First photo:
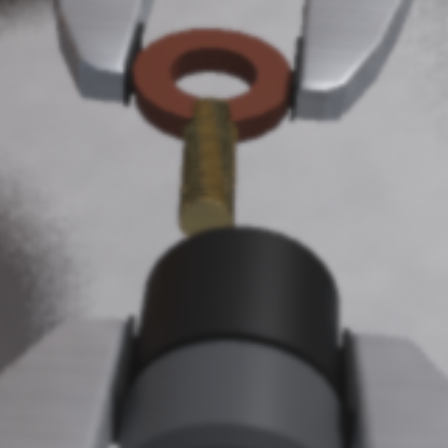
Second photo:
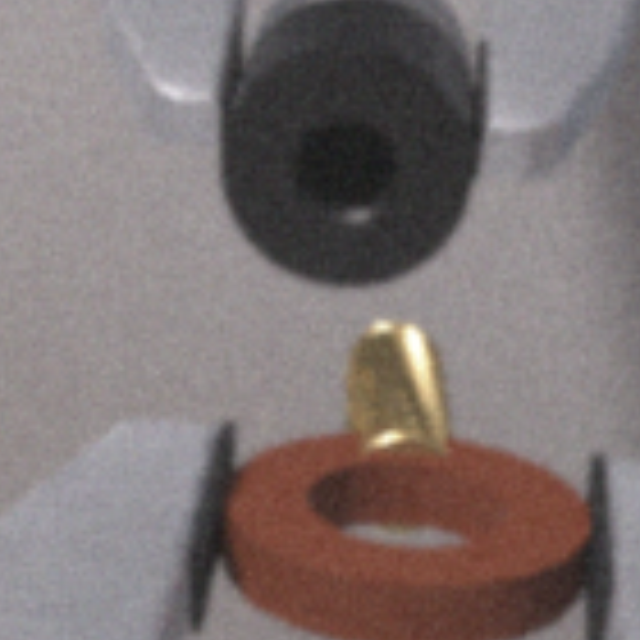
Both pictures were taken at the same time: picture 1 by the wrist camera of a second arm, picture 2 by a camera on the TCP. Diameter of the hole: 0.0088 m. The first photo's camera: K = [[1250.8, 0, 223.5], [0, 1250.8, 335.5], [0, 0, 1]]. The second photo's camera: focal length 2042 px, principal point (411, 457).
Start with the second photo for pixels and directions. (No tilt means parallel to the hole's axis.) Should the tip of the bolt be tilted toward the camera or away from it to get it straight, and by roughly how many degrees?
Toward the camera, 5°

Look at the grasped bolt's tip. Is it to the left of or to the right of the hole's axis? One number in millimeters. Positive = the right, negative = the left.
+6

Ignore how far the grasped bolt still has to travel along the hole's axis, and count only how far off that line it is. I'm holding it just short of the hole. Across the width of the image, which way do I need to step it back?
To the left.

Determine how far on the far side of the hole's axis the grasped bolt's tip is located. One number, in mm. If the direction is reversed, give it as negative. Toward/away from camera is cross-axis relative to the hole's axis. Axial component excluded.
+7

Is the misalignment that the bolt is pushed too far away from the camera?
Yes

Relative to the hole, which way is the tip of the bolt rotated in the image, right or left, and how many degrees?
Left, 2 degrees

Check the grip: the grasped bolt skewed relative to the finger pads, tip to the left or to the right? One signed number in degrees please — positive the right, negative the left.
-4
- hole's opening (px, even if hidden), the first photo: (241, 304)
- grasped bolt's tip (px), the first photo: (206, 223)
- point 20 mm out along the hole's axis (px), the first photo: (248, 203)
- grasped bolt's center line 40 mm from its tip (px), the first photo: (214, 56)
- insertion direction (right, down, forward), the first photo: [-0.06, 0.67, -0.74]
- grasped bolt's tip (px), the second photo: (394, 366)
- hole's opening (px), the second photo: (346, 170)
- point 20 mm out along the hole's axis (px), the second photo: (335, 252)
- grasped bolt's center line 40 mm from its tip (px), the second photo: (408, 588)
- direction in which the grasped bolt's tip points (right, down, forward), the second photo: [-0.03, -0.39, 0.92]
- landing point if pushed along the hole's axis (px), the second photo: (401, 252)
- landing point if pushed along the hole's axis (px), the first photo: (191, 347)

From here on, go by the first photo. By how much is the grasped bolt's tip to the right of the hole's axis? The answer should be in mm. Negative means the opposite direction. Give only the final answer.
-5

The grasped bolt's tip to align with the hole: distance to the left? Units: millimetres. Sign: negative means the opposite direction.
-5
